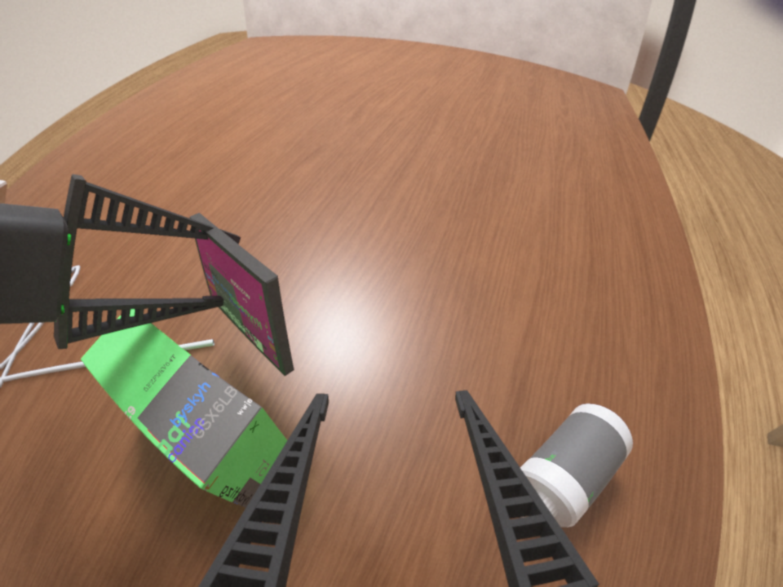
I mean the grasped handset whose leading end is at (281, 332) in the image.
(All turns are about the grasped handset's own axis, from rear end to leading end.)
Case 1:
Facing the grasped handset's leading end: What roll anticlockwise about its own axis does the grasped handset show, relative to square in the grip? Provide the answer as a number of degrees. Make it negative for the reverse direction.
31
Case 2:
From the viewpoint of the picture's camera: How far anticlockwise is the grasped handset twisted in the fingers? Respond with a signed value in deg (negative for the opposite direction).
31
